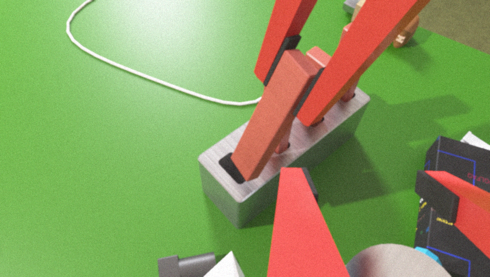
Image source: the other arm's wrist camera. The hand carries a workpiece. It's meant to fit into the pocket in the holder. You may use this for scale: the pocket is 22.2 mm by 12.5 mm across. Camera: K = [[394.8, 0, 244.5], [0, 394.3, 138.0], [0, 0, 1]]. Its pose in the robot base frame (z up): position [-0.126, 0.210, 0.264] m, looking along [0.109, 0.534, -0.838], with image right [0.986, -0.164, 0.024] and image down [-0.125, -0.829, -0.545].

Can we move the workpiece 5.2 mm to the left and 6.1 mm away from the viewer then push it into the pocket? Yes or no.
No. Tilt the workpiece's upper end 18 deg to the left and 10 deg toward the viewer, pivoting on its tip. Twist it 9 deg anticlockwise, as seen from its upper end. Then make that move, and slide it straight in.
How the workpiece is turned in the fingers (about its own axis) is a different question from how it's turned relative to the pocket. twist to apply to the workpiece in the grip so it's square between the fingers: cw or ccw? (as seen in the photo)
ccw
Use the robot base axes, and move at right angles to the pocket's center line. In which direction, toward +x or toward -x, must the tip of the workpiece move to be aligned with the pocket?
-x
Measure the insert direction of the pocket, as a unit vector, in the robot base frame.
[0.00, 0.00, -1.00]
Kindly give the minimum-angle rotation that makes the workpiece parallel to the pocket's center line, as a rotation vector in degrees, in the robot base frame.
[6, -19, 0]
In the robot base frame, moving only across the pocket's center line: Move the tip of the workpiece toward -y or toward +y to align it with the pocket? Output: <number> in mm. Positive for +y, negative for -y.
+6.9
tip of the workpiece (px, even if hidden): (244, 168)
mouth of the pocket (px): (235, 167)
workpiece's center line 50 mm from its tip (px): (276, 109)
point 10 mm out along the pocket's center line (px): (235, 159)
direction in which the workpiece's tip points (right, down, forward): [-0.33, 0.64, 0.69]
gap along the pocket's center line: 11.3 mm
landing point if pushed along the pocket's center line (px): (243, 176)
